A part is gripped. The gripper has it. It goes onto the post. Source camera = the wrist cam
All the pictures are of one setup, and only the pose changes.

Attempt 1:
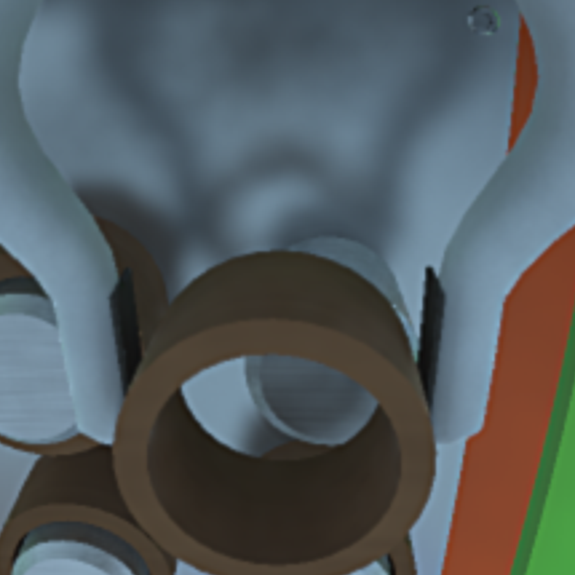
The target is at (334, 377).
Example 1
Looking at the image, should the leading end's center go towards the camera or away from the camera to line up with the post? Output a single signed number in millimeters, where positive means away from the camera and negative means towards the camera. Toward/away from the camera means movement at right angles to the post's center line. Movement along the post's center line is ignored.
2
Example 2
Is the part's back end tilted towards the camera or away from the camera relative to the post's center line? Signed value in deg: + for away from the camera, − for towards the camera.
0
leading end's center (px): (281, 375)
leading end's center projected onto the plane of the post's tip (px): (281, 363)

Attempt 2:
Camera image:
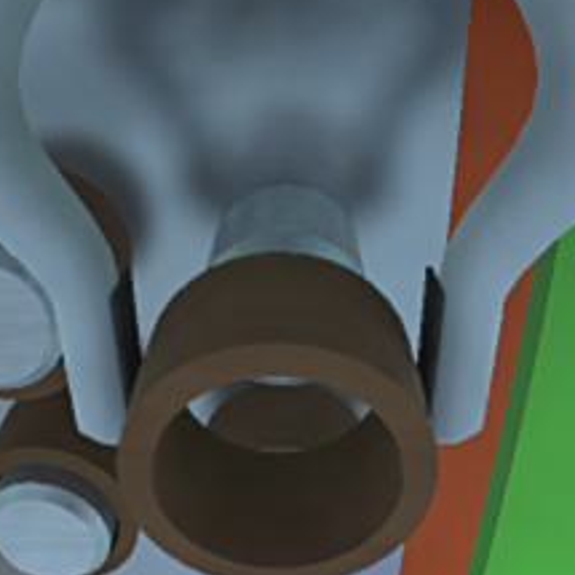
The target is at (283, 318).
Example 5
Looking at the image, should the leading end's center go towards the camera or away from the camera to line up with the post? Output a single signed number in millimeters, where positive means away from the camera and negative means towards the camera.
-2
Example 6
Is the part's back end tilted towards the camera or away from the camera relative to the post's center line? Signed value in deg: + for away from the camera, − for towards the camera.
2
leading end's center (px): (279, 372)
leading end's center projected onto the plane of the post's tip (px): (281, 334)

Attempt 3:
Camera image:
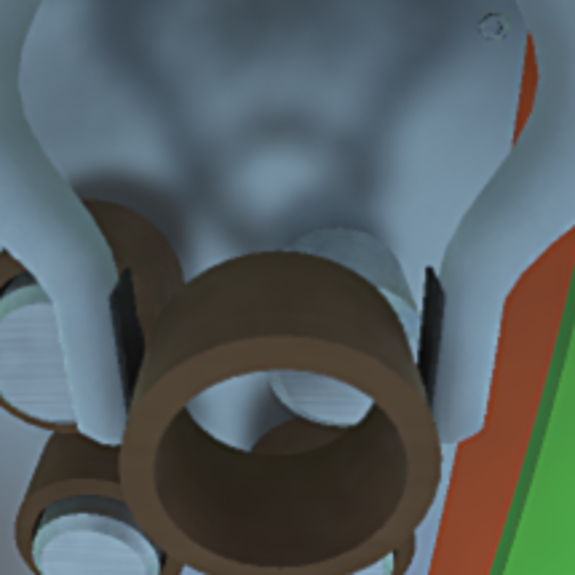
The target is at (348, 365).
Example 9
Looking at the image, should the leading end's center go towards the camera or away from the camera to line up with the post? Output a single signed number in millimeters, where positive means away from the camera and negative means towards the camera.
5
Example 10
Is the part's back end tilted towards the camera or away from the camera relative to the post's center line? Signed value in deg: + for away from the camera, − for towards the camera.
1
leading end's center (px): (278, 373)
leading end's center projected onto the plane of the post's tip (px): (278, 335)

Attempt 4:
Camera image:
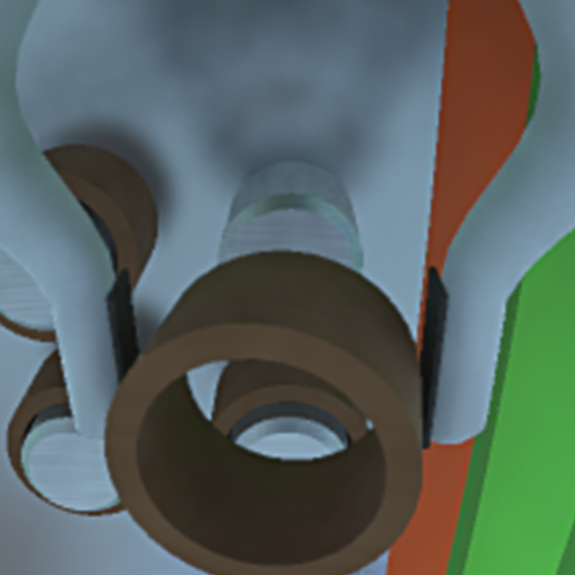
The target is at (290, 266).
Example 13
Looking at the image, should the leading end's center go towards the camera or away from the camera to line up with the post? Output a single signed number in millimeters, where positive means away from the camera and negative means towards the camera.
-2
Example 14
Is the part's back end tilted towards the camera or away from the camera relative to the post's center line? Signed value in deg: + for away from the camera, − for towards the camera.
-1
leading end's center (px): (287, 374)
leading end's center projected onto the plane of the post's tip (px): (289, 279)

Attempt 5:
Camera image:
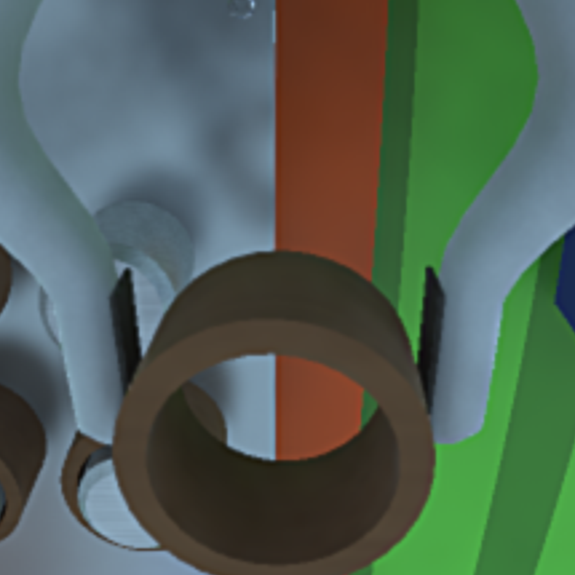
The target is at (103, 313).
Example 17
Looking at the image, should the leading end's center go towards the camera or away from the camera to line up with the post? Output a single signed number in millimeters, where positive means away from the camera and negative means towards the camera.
12
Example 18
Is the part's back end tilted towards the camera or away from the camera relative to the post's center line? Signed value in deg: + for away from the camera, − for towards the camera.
-2
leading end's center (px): (281, 375)
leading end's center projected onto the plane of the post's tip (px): (284, 292)

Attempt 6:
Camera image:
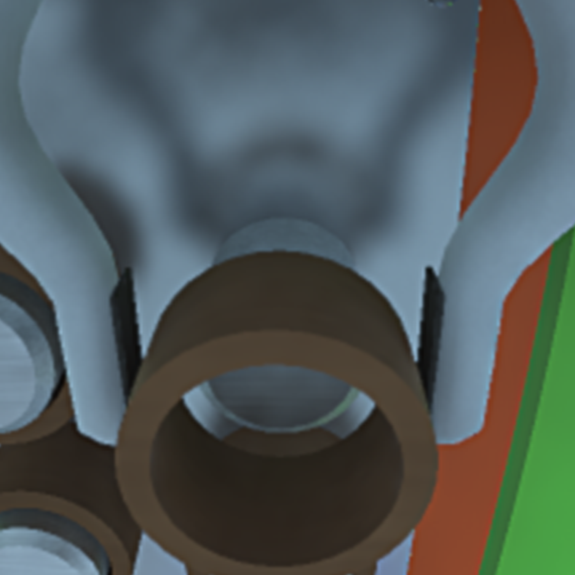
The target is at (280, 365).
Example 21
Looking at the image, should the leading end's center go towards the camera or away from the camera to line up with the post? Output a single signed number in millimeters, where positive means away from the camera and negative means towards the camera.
0
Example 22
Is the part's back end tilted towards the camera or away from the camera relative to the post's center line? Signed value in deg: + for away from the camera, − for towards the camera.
0
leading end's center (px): (280, 373)
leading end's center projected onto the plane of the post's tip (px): (280, 365)

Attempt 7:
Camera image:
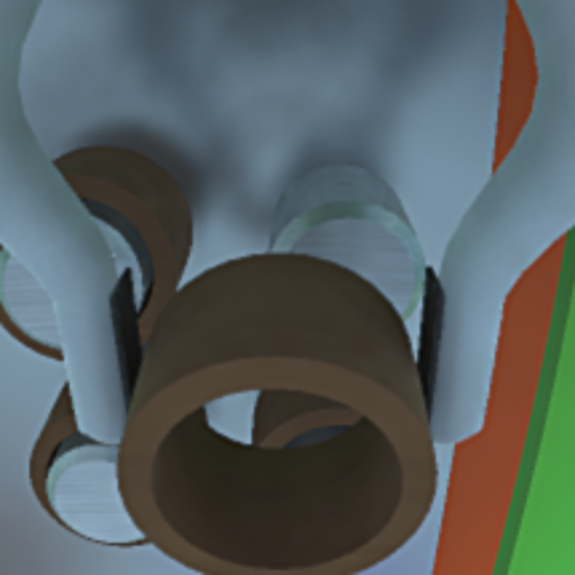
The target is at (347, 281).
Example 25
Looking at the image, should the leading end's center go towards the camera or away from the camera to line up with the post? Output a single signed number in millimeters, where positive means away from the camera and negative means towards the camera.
-3
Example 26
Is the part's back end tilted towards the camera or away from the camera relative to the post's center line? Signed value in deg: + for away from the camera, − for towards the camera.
6
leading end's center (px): (279, 370)
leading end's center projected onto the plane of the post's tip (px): (282, 303)

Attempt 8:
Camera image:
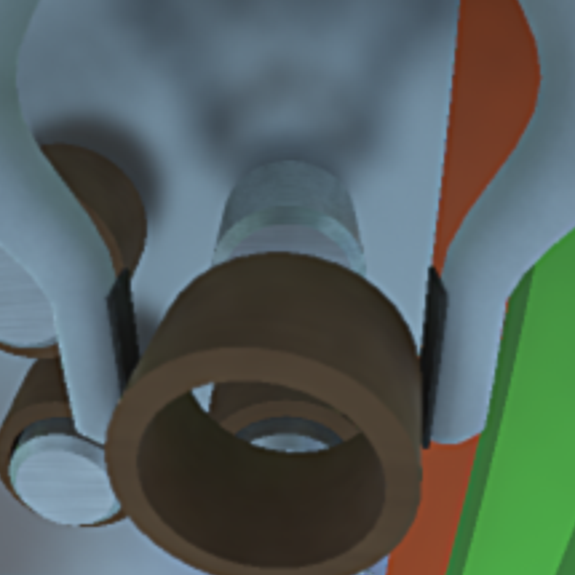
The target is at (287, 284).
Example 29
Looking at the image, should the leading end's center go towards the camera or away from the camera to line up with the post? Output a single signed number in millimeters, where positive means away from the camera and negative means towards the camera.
-1
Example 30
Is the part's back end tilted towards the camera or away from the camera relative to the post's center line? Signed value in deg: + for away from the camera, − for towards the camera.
0
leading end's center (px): (286, 371)
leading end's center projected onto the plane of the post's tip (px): (288, 288)
